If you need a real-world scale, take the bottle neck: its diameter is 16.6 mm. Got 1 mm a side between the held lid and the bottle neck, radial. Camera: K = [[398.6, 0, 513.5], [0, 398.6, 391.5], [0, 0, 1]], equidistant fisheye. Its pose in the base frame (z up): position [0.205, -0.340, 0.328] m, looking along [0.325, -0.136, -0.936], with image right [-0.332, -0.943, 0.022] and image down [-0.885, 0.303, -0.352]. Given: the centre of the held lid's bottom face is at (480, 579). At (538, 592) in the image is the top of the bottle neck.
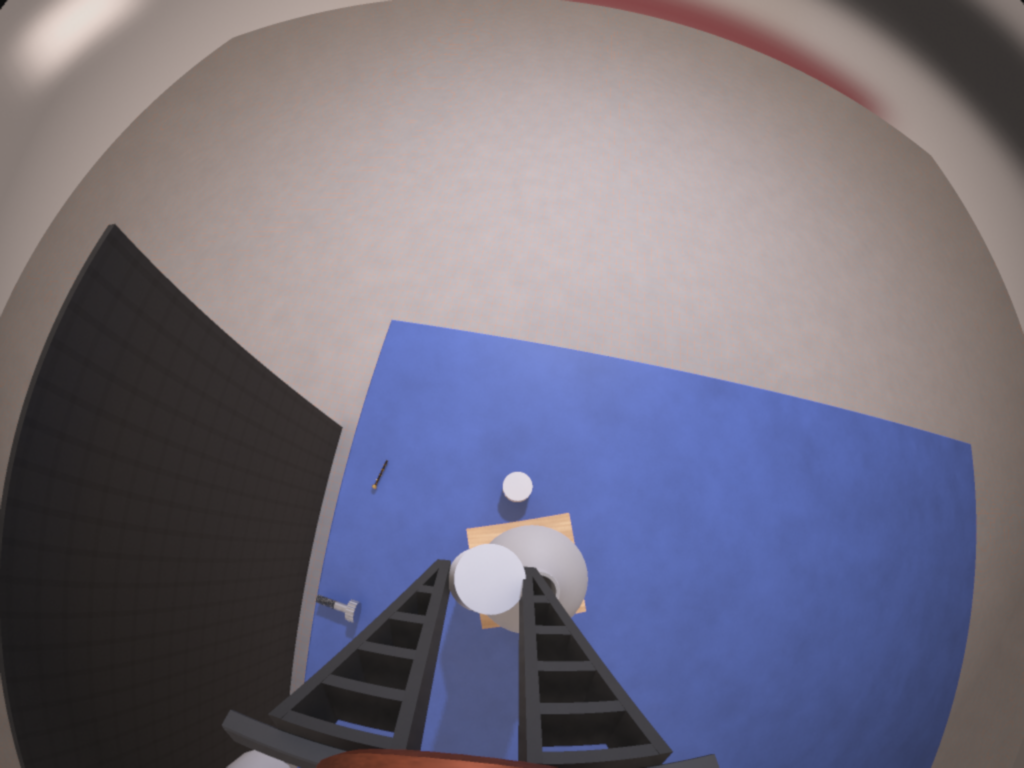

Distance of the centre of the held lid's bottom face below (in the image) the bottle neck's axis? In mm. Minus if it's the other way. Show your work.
Leading end at (480, 579), bottle neck at (538, 592)
Gap along the axis ≈ 11.6 mm
Pushed straight on, it lands at (482, 576)
Its miss has a component of 15.9 px toward the top of the picture
Scale that way ≈ 2.55 px/mm
Offset = 15.9 / 2.55 = 6.2 mm
So: -6.2
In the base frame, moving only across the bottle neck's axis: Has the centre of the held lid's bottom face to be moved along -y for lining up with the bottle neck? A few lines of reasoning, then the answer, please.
Move right ≈ 21.0 mm, along [-0.33, -0.94, 0.00]
Move toward the bottom of the picture ≈ 6.2 mm, along [-0.94, 0.33, 0.00]
y: 21.0 × -0.94 + 6.2 × 0.33 = -17.7 mm
So: yes
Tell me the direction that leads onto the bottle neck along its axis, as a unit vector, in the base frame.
[0.00, 0.00, -1.00]
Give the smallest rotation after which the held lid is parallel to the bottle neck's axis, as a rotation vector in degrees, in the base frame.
[-18, -1, 0]
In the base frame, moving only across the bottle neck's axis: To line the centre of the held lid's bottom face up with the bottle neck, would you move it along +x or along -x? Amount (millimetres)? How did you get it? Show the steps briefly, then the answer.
Move right ≈ 21.0 mm, along [-0.33, -0.94, 0.00]
Move toward the bottom of the picture ≈ 6.2 mm, along [-0.94, 0.33, 0.00]
x: 21.0 × -0.33 + 6.2 × -0.94 = -12.8 mm
So: 12.8 mm -x
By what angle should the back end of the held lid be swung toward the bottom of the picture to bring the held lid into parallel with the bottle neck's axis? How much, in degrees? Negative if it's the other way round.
7
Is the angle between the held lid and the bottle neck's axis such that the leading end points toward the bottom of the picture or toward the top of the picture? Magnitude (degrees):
7 degrees down
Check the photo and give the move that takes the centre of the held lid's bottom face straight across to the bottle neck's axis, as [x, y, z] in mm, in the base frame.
[-12.8, -17.7, 0.0]
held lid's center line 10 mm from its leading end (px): (487, 579)
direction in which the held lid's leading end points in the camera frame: [-0.30, 0.45, 0.84]
